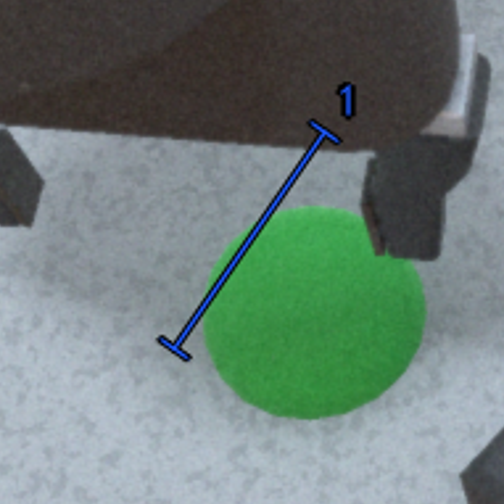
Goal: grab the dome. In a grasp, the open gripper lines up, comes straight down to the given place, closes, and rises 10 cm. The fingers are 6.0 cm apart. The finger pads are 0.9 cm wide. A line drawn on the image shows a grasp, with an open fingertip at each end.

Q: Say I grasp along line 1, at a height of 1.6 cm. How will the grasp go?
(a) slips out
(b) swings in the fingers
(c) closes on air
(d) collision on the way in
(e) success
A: a
